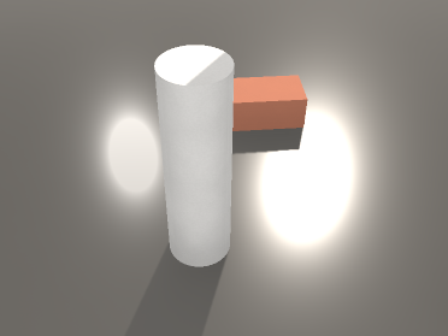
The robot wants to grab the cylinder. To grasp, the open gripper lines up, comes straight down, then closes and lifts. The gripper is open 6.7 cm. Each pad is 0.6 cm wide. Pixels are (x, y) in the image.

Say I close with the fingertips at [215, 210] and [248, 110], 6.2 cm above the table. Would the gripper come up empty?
No.
